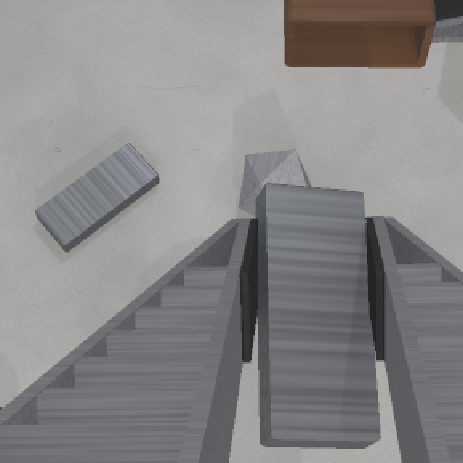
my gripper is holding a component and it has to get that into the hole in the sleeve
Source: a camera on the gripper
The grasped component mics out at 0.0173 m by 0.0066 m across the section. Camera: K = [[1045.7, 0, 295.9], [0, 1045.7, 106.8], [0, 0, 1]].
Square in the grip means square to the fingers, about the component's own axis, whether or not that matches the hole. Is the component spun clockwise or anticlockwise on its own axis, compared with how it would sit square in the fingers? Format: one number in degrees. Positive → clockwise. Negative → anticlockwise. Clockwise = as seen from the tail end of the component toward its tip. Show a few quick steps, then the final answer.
Across its tip, its midline runs from (263, 189) to (354, 197)
Square in the fingers, that would run from (261, 195) to (357, 191)
So it's rolled about 18° clockwise
Final answer: 18

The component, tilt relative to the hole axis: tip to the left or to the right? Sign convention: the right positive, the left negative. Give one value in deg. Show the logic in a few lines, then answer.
Tip at (309, 193)
30 mm back along its center line: (316, 368)
If it were straight, that would be at (313, 365)
The difference has a component of 3.1 px to the right
At about 6.37 px/mm, that's 3.1 / 6.37 = 0.5 mm
Its tail end leans asin(0.5 / 30) = 1° that way, so its tip points to the left
Final answer: -1

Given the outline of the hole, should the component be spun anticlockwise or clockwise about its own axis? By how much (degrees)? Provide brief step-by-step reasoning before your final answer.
Across its tip, its midline runs from (263, 189) to (354, 197)
Matched to the hole, that would run from (261, 194) to (356, 193)
So it's rolled about 15° clockwise
Final answer: anticlockwise, 15°

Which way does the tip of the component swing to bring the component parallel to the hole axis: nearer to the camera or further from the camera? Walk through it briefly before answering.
If it were straight, the component would be seen about 63° from end-on
It's seen about 66° from end-on
Its tail end leans 66 - 63 = 3° further from the camera, so its tip points nearer to the camera
Final answer: further

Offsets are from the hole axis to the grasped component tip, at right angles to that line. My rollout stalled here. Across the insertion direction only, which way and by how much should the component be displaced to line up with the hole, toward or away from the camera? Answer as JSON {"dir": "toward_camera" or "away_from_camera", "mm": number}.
{"dir": "toward_camera", "mm": 6.9}

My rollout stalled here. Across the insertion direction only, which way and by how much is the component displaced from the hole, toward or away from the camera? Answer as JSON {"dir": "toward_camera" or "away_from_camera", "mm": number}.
{"dir": "away_from_camera", "mm": 6.9}
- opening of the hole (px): (358, 45)
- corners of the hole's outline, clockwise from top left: (295, 24), (426, 25), (417, 64), (293, 63)
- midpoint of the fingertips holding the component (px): (312, 256)
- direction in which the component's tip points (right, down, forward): [-0.03, -0.88, 0.48]
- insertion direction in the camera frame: [-0.02, -0.85, 0.52]
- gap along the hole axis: 25.7 mm
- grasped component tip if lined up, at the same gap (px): (365, 172)
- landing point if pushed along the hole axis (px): (306, 68)
